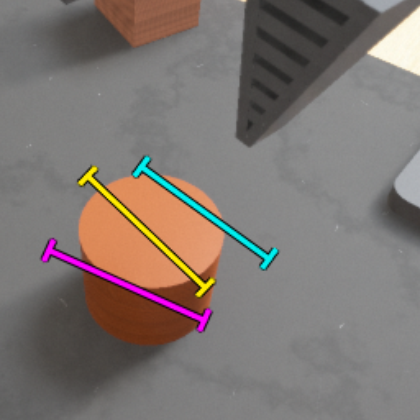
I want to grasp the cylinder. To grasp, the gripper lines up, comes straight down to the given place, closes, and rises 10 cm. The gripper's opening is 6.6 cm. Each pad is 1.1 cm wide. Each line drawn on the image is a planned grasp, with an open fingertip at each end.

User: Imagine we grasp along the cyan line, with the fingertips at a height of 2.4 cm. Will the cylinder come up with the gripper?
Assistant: No.
